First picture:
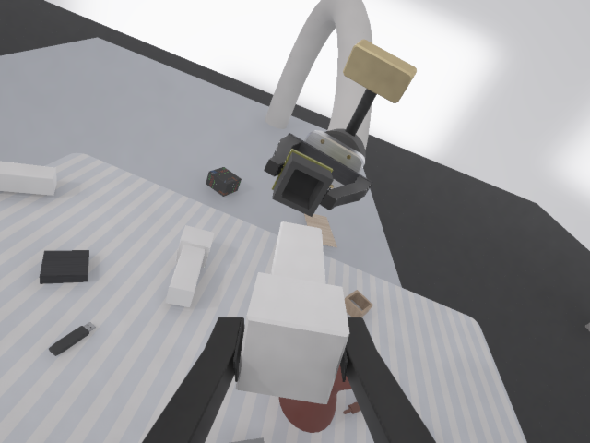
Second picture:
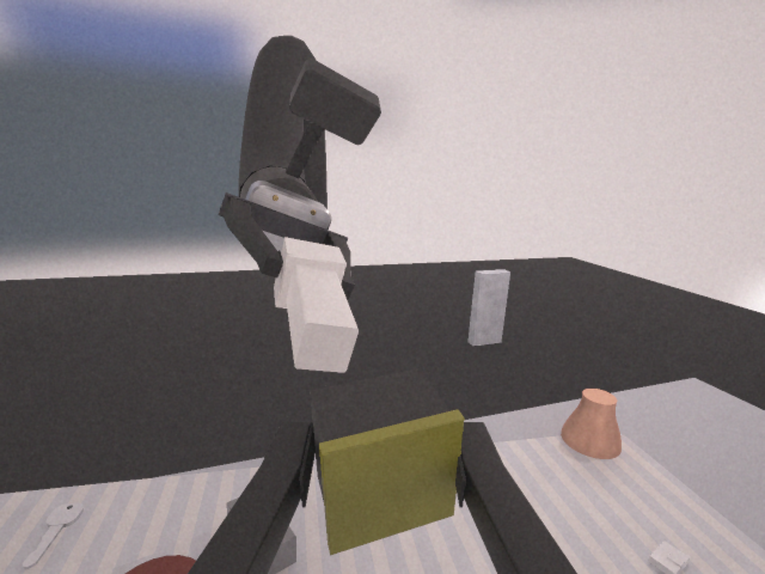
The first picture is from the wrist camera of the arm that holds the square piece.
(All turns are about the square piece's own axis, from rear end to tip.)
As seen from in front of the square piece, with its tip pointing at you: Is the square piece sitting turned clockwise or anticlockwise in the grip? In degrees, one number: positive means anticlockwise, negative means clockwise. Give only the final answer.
10
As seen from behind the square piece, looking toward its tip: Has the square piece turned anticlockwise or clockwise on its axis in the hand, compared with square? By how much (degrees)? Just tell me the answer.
10 degrees clockwise
